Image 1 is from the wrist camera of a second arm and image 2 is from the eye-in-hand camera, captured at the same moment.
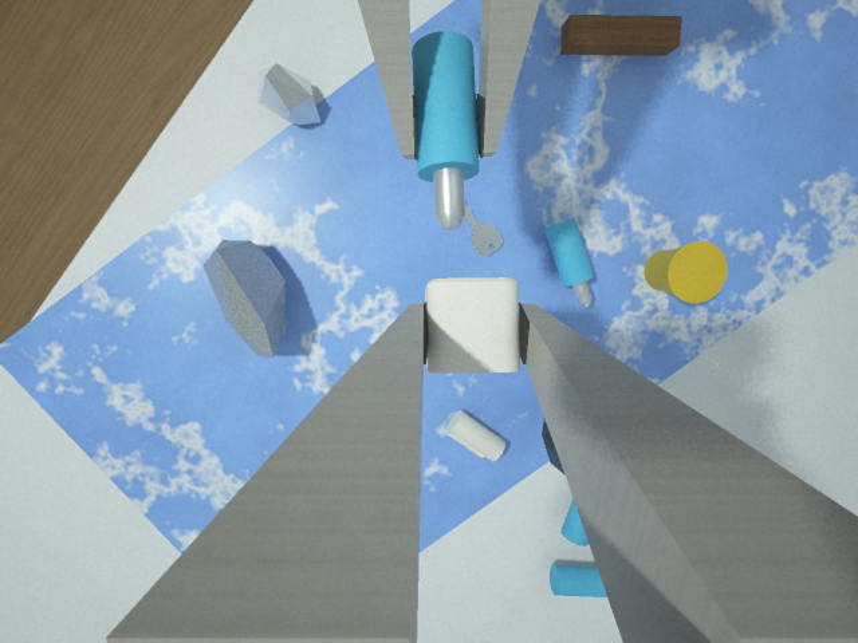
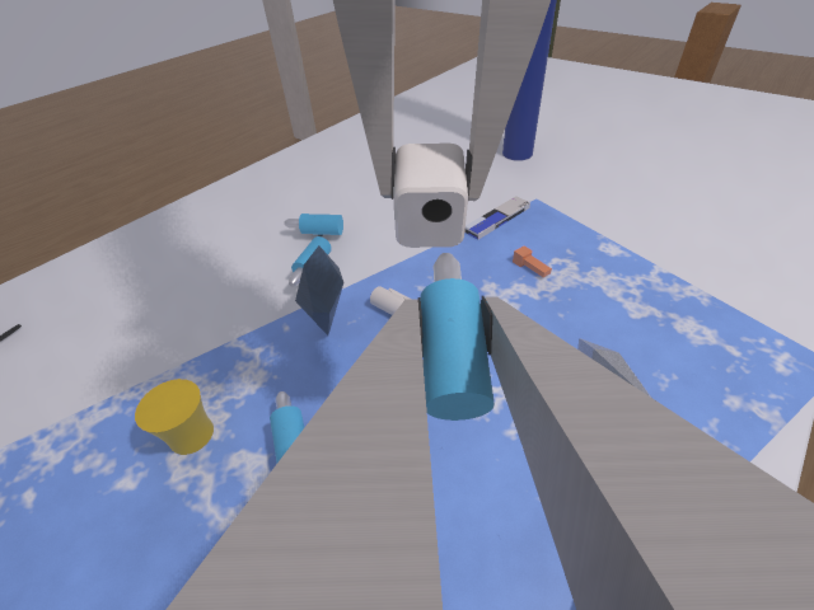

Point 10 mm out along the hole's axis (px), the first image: (462, 252)
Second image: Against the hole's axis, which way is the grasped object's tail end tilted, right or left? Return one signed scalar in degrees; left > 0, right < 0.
-1.8
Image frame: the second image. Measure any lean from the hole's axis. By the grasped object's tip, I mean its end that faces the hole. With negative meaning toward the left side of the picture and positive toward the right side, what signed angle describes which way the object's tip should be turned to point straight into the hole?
+1.8°
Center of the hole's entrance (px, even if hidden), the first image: (463, 281)
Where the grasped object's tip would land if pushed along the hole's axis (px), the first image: (452, 283)
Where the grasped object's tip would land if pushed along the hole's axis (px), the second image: (444, 223)
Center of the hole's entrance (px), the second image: (436, 211)
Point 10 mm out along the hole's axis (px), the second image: (437, 228)
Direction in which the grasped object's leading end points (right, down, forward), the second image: [-0.02, -0.82, 0.58]
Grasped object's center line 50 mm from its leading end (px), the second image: (455, 367)
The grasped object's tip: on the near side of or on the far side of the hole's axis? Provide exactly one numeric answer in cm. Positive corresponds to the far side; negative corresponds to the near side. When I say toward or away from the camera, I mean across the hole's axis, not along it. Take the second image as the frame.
+0.7
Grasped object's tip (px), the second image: (445, 257)
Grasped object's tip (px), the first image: (451, 228)
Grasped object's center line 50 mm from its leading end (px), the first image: (444, 90)
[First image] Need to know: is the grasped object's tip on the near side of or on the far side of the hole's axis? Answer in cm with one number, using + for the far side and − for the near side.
+0.7
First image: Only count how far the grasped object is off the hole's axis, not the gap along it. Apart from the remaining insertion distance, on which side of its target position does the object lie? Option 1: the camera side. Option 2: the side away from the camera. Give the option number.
2
